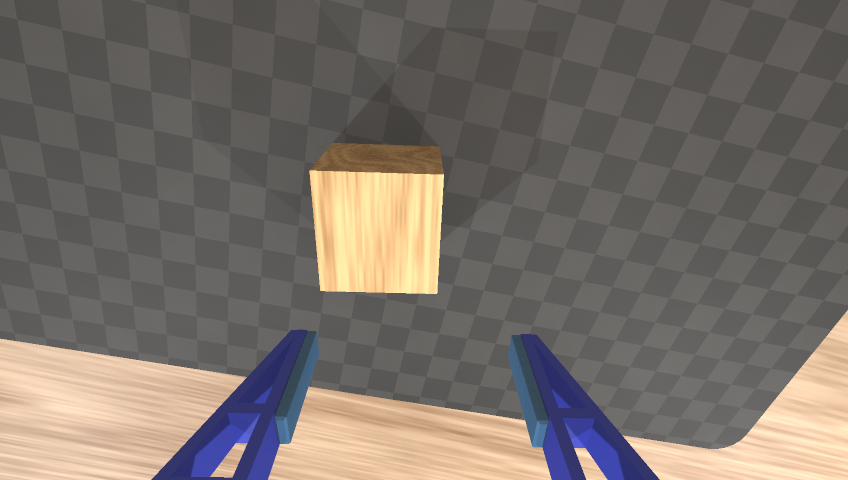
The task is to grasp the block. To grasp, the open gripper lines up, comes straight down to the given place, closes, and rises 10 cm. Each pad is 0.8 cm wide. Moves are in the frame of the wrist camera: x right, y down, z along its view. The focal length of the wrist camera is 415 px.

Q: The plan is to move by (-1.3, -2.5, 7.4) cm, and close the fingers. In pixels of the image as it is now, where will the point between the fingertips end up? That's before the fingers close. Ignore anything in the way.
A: (388, 245)

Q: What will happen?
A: It's held firmly, and lifts cleanly.

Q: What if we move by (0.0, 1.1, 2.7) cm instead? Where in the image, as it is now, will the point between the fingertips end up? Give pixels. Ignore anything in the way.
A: (416, 357)

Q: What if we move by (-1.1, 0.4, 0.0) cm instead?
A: (371, 359)
